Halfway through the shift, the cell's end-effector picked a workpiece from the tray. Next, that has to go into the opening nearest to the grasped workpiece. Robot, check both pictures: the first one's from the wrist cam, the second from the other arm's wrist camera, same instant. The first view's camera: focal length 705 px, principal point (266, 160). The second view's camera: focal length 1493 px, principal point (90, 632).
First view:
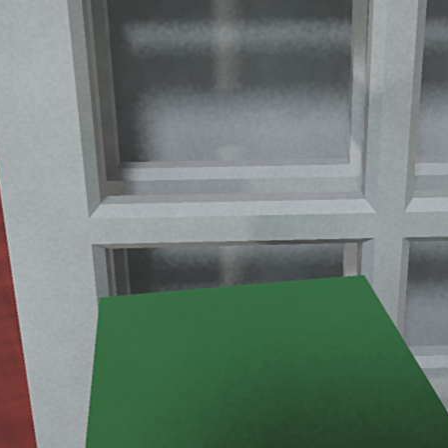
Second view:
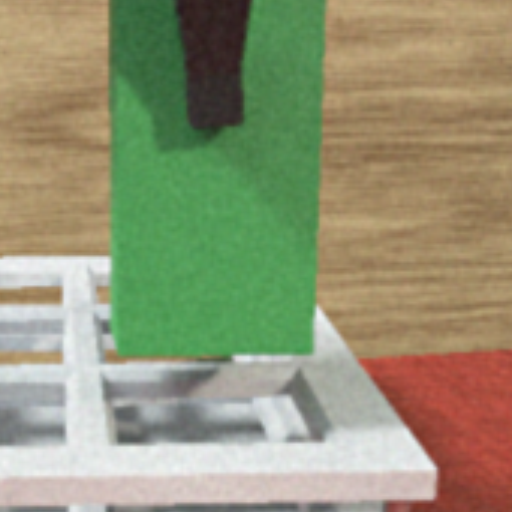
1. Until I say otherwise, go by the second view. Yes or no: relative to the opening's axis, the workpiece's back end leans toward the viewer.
No
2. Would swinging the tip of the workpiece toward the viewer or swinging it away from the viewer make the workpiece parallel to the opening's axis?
Away
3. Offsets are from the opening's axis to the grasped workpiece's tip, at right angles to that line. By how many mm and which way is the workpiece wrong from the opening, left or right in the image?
2 mm left
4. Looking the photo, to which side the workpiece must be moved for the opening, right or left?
Right
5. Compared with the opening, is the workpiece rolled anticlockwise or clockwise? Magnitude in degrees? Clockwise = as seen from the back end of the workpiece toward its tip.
0 degrees
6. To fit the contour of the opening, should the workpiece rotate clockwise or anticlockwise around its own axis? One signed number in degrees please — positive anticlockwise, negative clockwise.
0
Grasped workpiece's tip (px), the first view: (236, 372)
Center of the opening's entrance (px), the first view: (236, 340)
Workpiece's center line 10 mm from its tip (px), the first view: (244, 408)
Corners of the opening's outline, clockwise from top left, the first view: (102, 253), (364, 247), (356, 418), (119, 425)
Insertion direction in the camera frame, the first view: [-0.04, -0.34, 0.94]
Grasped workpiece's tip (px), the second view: (204, 342)
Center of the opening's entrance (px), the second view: (211, 403)
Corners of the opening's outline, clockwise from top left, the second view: (108, 372), (291, 369), (330, 439), (118, 442)
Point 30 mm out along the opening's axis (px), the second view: (215, 255)
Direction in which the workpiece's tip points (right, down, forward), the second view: [0.01, 0.95, 0.30]
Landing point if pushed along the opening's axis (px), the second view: (203, 403)
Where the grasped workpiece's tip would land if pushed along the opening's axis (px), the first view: (237, 333)
